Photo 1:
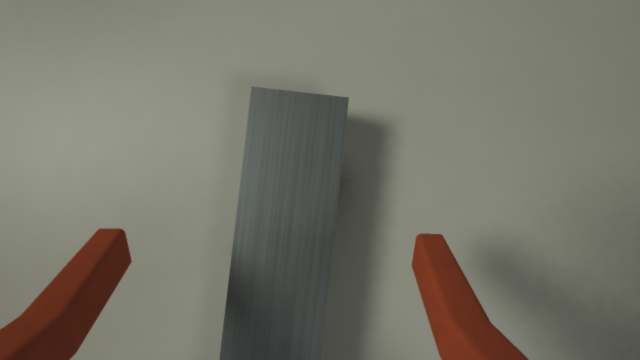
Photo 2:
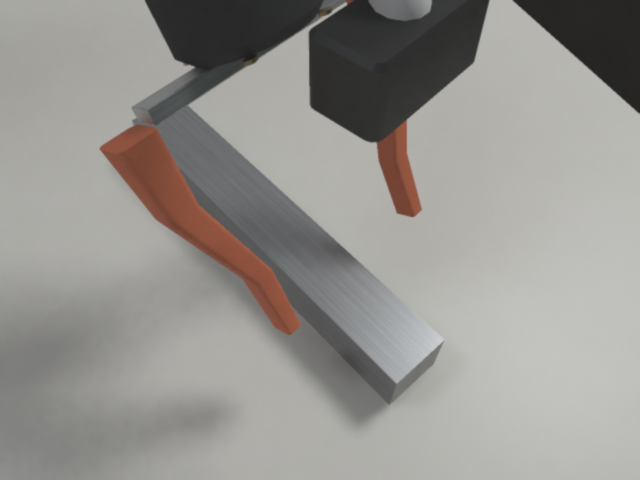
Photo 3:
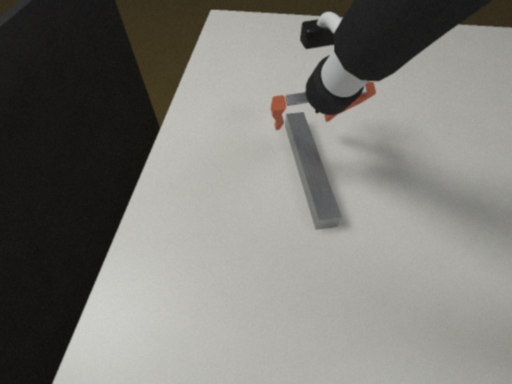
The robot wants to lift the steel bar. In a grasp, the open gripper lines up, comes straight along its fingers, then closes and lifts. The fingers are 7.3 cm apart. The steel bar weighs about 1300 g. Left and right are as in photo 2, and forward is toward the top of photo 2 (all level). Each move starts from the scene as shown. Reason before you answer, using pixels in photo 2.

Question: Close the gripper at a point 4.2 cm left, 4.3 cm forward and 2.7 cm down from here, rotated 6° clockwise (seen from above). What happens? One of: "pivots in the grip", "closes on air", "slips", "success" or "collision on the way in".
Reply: Open fingertips: [204, 259] and [318, 184]
Their height above the table: 2.0 cm
Way in: clear.
The fingers overlap it by 1.1 cm from their tips.
Width at the pads: 3.0 cm
Once gripped, the pads press on it head-on.
Weight: about 1300 g
Center of mass: [271, 232]
The pads can hold that.
Answer: success

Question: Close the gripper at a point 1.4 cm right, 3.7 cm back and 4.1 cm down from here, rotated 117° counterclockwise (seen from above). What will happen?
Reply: Open fingertips: [302, 360] and [459, 403]
Their height above the table: 0.7 cm
Way in: clear.
The fingers overlap it by 2.1 cm from their tips.
They meet a corner or a slope.
That's too steep for friction to hold.
Answer: It slips out as the fingers close.

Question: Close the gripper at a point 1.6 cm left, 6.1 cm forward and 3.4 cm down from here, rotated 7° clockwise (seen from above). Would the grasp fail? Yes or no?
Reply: Open fingertips: [260, 237] and [364, 168]
Their height above the table: 1.3 cm
Way in: a finger hits the steel bar at [232, 211].
Answer: Yes

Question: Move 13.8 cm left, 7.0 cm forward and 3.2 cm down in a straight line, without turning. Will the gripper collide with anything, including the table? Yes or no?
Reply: Path of the gripper's tip: [352, 264] to [86, 182]
Height above the table: 4.8 cm to 1.6 cm
After 9.1 cm, a finger hits the steel bar at [242, 164].
Answer: Yes

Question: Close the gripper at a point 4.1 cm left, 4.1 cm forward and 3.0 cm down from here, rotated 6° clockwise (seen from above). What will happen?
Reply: Open fingertips: [207, 266] and [320, 190]
Their height above the table: 1.8 cm
Way in: clear.
The fingers overlap it by 1.4 cm from their tips.
Width at the pads: 3.0 cm
Once gripped, the pads press on it head-on.
Weight: about 1300 g
Center of mass: [271, 232]
The pads can hold that.
Answer: It's held firmly, and lifts cleanly.

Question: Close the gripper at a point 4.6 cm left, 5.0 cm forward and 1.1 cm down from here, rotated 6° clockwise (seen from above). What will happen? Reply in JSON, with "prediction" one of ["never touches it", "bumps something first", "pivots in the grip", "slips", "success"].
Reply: Open fingertips: [191, 229] and [309, 154]
Their height above the table: 3.6 cm
Way in: clear.
Between the pads: nothing. They close 0.8 cm short of it.
Answer: {"prediction": "never touches it"}

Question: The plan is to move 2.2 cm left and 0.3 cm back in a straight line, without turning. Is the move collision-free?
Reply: Path of the gripper's tip: [352, 264] to [300, 269]
Height above the table: 4.8 cm to 4.8 cm
Nothing is in the way.
Answer: Yes

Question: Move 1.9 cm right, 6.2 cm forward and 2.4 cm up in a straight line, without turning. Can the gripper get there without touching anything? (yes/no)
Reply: Path of the gripper's tip: [352, 264] to [393, 122]
Height above the table: 4.8 cm to 7.1 cm
Nothing is in the way.
Answer: yes
